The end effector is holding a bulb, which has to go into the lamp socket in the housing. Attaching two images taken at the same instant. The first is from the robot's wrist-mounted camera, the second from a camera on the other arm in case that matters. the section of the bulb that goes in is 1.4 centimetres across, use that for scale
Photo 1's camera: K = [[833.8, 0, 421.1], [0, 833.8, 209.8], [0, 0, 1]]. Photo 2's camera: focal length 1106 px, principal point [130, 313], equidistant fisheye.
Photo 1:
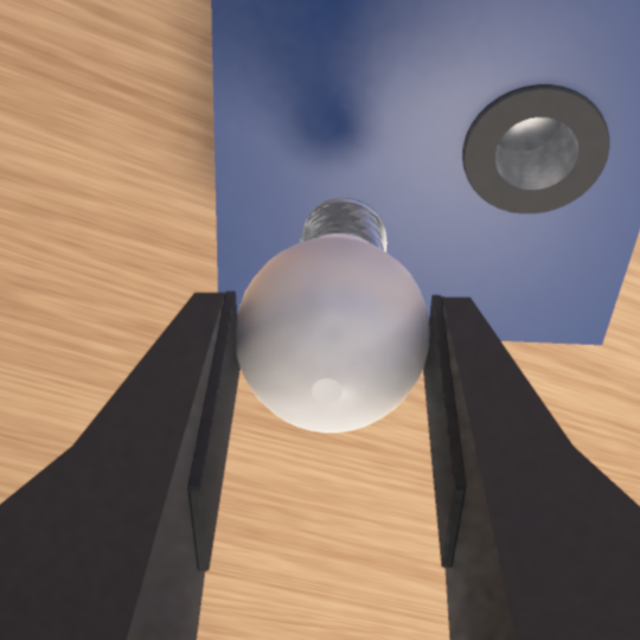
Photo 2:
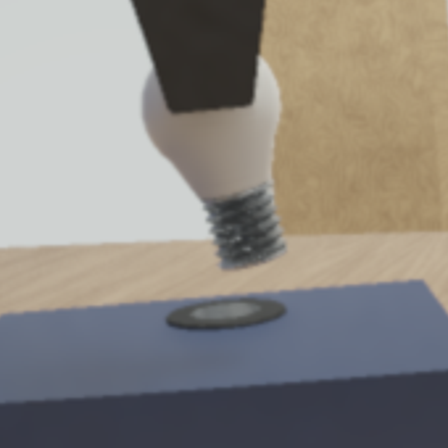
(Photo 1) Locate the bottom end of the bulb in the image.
[344, 234]
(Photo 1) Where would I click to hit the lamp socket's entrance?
[536, 154]
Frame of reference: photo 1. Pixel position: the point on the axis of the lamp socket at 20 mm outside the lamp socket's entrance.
[559, 218]
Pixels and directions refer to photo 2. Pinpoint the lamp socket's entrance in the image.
[225, 310]
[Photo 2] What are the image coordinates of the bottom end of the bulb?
[253, 259]
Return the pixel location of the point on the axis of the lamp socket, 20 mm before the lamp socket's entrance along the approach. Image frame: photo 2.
[217, 221]
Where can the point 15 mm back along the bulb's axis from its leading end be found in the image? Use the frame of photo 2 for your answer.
[232, 182]
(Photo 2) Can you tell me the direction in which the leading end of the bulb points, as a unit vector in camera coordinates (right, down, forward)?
[0.28, 0.93, 0.22]
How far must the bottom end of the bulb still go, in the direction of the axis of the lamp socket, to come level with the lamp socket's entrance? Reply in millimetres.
16.6 mm
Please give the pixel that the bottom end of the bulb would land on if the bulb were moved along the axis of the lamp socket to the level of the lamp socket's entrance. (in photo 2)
[261, 344]
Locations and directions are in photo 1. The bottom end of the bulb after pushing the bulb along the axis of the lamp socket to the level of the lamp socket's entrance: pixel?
[345, 180]
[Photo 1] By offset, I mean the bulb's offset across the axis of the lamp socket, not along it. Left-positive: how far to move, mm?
-35.0 mm
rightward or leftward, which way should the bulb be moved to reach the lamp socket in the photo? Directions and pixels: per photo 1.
rightward
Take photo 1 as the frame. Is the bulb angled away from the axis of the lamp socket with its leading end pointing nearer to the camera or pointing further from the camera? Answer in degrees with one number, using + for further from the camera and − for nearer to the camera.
10
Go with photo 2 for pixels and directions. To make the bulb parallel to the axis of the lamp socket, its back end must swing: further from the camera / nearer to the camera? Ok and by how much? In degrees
3 degrees further
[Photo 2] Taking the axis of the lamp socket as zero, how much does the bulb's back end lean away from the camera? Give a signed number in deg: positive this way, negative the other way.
-3
